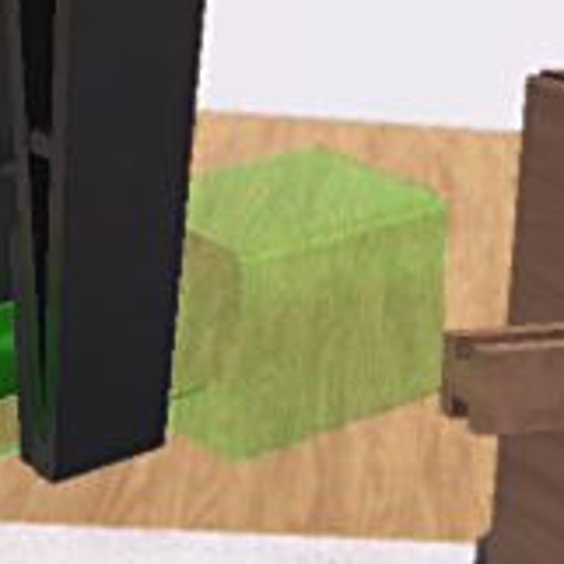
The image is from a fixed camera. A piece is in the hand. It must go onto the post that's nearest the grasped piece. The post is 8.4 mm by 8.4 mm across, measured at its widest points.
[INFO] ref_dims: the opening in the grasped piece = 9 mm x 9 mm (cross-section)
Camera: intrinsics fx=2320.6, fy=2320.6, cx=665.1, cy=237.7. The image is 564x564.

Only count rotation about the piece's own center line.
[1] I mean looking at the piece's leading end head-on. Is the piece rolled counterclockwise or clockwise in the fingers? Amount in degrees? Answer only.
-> 0 deg
